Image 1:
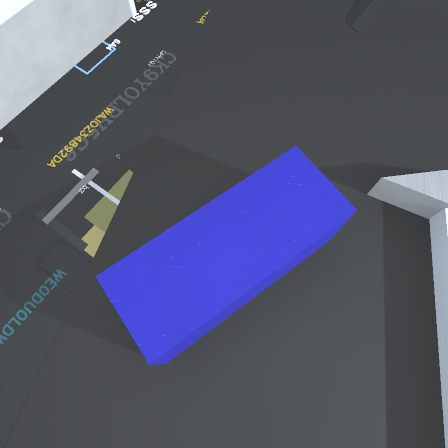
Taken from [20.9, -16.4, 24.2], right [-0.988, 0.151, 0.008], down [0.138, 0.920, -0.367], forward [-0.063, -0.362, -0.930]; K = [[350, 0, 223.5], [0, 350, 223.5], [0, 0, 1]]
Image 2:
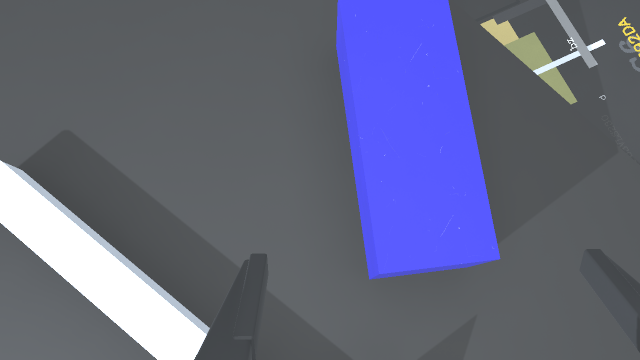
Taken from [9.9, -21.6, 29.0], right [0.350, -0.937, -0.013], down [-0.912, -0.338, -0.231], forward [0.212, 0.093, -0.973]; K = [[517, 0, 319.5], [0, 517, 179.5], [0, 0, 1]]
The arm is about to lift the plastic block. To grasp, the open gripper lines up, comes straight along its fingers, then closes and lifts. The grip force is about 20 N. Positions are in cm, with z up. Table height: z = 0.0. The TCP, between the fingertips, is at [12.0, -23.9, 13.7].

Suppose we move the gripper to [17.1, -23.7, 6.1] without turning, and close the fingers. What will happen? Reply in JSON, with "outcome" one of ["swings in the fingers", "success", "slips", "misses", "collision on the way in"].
{"outcome": "misses"}
